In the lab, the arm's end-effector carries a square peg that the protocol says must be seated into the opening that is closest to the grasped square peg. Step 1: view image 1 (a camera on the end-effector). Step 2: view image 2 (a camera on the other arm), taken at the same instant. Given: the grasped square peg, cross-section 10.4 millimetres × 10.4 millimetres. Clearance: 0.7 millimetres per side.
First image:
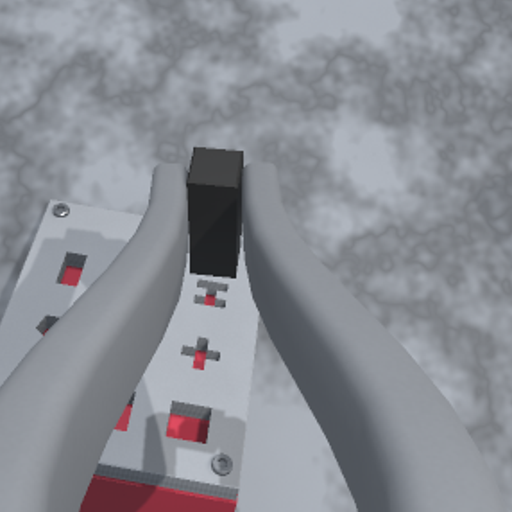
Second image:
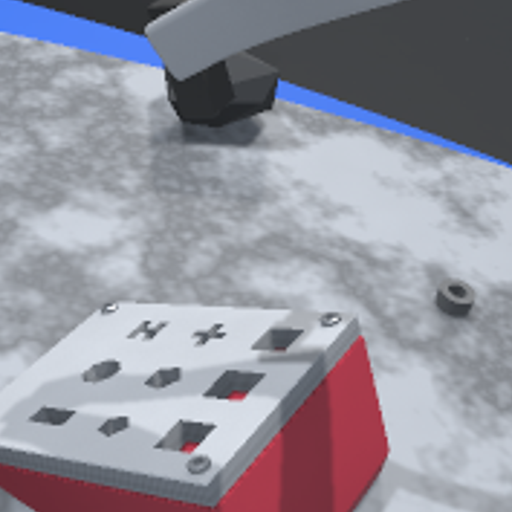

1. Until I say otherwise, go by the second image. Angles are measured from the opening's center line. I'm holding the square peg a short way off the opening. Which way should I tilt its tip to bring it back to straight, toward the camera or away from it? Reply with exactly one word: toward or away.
toward
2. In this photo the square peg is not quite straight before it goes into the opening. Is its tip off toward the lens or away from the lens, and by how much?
Away from the lens, 8°
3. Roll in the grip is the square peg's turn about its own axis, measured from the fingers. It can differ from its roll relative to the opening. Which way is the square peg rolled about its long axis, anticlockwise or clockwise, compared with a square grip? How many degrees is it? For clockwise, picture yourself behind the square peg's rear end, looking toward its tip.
Clockwise, 8°
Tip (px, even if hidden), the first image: x=216, y=259
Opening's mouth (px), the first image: x=188, y=421
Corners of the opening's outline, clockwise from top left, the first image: x=172, y=400, x=211, y=407, x=206, y=444, x=165, y=436
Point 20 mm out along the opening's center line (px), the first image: x=195, y=382
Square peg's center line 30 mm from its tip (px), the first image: x=215, y=167
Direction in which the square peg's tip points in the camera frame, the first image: [0.01, 0.68, 0.73]
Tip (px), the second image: x=208, y=108
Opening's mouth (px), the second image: x=277, y=339
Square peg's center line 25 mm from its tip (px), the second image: x=181, y=18
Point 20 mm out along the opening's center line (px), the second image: x=259, y=277
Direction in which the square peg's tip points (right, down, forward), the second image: [0.28, 0.75, 0.59]
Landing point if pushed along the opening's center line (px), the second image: x=277, y=339
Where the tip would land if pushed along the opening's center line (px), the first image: x=188, y=421
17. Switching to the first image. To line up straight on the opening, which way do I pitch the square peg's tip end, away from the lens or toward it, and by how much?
Toward the lens, 5°
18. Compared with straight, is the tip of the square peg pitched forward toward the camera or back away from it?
The tip is pitched back away from the camera.
